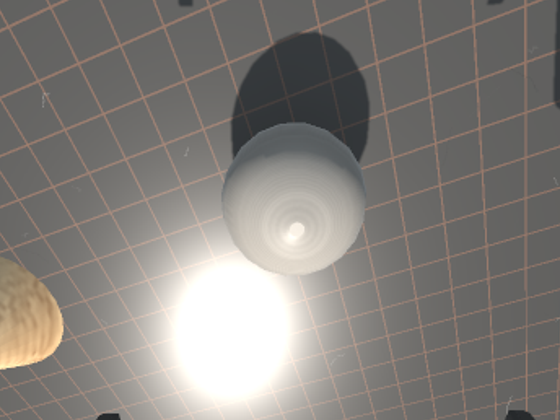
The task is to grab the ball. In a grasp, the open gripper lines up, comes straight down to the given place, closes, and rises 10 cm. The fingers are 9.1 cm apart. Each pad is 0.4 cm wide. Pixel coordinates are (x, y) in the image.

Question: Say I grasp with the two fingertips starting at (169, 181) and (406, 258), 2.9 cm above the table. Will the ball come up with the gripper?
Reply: Yes
